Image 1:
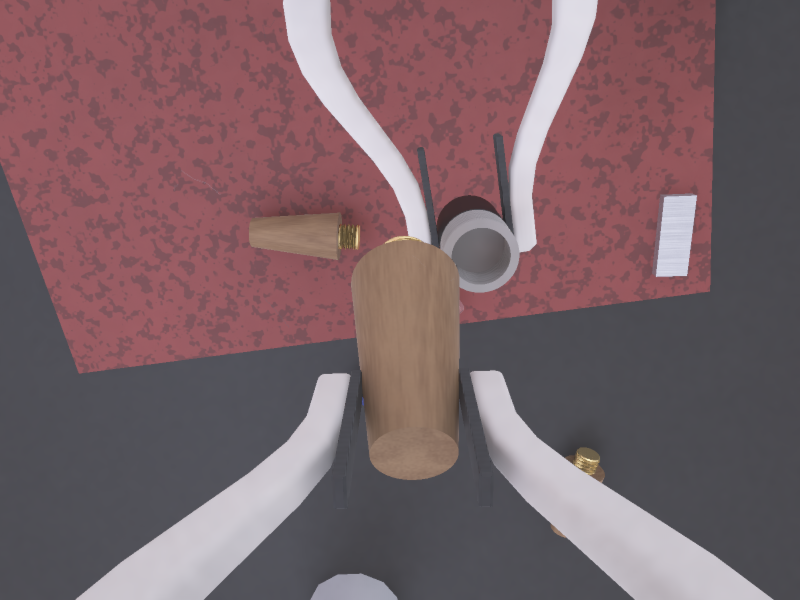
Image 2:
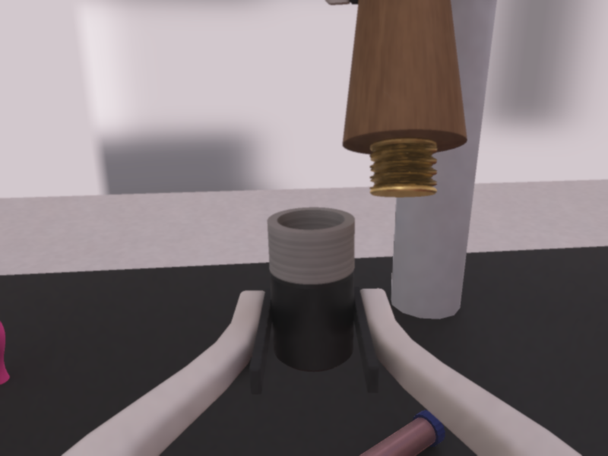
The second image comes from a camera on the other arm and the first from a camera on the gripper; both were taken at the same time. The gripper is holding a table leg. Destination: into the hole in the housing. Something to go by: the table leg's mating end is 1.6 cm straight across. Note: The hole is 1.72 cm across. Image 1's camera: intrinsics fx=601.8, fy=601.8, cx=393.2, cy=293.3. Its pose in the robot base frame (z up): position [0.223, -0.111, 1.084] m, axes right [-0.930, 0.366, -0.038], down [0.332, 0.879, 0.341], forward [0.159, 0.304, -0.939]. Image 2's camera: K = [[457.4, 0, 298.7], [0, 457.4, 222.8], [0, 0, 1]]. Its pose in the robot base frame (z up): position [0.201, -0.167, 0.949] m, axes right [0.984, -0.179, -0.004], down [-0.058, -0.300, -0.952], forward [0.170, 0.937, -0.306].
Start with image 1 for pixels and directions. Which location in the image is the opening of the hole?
[481, 256]

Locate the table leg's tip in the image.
[404, 257]

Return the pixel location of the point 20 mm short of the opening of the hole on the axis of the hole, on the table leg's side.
[490, 278]

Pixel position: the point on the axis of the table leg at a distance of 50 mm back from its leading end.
[411, 396]

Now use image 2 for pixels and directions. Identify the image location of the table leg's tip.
[402, 194]

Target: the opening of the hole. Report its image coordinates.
[310, 219]

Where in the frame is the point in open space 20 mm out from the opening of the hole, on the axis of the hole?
[309, 139]

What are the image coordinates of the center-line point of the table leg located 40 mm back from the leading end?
[403, 27]

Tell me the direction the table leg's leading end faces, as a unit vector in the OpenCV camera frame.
[-0.01, 1.00, -0.04]

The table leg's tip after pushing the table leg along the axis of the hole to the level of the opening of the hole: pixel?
[401, 224]

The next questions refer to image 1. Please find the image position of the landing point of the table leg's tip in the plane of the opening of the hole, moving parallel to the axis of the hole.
[404, 250]

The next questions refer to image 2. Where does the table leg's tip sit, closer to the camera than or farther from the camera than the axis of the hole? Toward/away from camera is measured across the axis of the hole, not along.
closer

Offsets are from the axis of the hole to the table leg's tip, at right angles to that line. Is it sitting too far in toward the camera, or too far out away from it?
Too far in toward the camera

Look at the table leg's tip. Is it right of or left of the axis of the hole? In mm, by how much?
right, 22.2 mm

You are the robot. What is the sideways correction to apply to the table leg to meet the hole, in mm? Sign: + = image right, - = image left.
-22.2 mm

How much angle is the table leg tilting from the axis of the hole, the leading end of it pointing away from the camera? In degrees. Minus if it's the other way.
-20

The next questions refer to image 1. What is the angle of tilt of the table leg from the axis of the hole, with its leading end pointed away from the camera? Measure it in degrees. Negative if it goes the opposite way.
-20

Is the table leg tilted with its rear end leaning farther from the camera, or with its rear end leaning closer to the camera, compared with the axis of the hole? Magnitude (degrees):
farther, 20 deg
